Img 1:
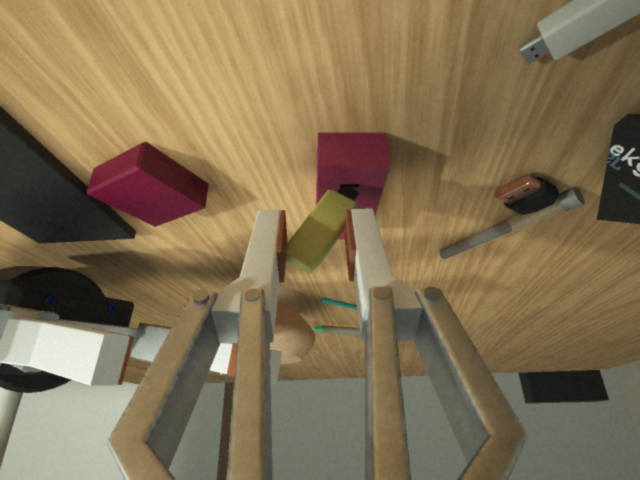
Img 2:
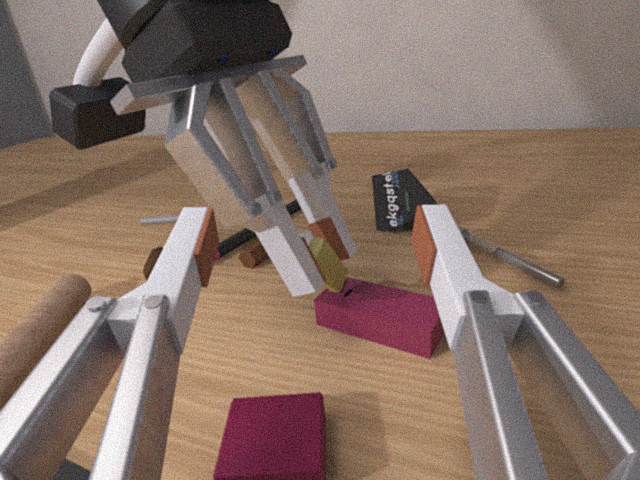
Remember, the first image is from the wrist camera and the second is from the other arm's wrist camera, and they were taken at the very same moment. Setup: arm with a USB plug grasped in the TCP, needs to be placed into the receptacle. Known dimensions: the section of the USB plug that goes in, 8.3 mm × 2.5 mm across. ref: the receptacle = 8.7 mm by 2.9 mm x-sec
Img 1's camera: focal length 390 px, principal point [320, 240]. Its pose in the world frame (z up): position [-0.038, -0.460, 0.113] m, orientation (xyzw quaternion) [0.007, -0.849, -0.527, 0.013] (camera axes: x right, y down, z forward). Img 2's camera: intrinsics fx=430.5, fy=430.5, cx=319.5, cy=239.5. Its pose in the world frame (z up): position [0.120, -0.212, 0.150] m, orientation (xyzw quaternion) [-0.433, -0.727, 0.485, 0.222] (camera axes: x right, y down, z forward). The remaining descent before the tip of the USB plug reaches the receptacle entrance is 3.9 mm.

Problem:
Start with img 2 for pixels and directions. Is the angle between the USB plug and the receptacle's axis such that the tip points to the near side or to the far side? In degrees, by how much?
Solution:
Far side, 28°
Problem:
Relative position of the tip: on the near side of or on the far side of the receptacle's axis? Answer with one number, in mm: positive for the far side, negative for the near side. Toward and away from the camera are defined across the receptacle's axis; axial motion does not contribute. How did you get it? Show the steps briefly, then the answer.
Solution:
Img 2: tip at [343, 286], receptacle at [348, 293]
Img 1: tip at [351, 189], receptacle at [349, 185]
Let g be the gap along the axis, d the offset away from img 2's camera, and s the offset to the right in img 2
s ≈ -2.5 mm
In img 2 it looks 4.1 mm out along the axis: 0.84 g + 0.54 d = 4.1
In img 1 it looks 0.5 mm across the axis (right is positive): 0.91 d + 0.41 s = 0.5
Solving: g = 3.8 mm, d = 1.7 mm
Final answer: 1.7
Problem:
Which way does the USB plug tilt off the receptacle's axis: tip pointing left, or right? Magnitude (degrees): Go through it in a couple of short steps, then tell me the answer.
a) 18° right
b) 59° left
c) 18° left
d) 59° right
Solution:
Tip at [343, 286]
30 mm back along its center line: [322, 259]
If it were straight, that would be at [339, 238]
The difference has a component of 17.7 px left
At about 1.91 px/mm, that's 17.7 / 1.91 = 9.3 mm
Its rear end leans asin(9.3 / 30) = 18° that way, so its tip points right
Final answer: a
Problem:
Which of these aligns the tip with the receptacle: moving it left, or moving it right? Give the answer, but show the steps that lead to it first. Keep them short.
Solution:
Tip at [343, 286], receptacle at [348, 293]
Gap along the axis ≈ 3.9 mm
Pushed straight in, it lands at [343, 291]
Its miss has a component of 4.4 px left
Scale that way ≈ 1.77 px/mm
Offset = 4.4 / 1.77 = 2.5 mm
Final answer: Right
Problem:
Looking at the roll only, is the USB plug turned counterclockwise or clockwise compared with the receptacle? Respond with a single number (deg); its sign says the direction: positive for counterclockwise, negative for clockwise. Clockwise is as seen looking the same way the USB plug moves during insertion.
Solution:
1
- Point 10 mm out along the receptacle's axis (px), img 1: [350, 205]
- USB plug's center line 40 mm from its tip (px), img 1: [298, 261]
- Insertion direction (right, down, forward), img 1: [-0.01, -0.90, 0.44]
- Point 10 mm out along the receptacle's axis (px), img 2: [346, 277]
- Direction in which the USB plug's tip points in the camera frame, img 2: [0.39, 0.53, 0.75]
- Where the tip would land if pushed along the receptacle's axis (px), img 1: [350, 181]
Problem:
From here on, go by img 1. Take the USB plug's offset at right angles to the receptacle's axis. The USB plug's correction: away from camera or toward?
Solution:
Away from the camera.
